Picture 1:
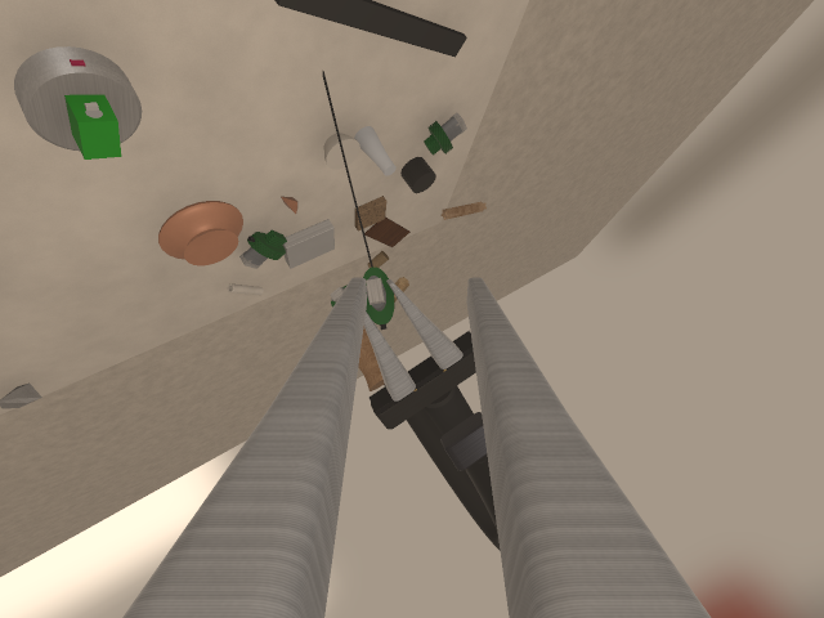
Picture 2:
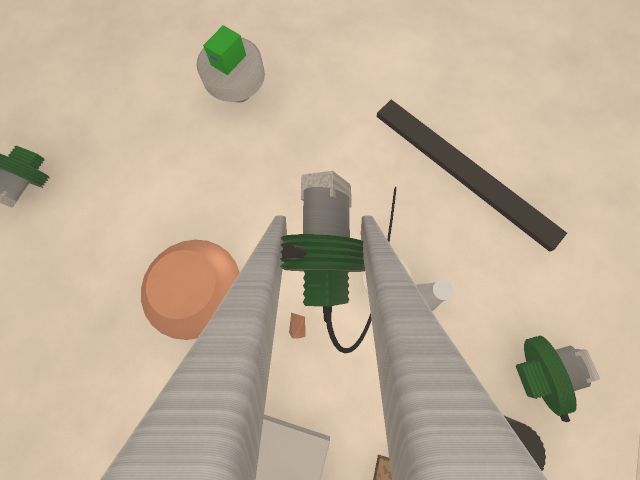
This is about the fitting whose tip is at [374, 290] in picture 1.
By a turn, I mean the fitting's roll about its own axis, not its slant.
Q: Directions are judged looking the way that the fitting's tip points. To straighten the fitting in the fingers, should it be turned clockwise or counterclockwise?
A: clockwise
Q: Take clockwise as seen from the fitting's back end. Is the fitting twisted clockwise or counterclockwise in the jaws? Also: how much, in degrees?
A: counterclockwise, 23°
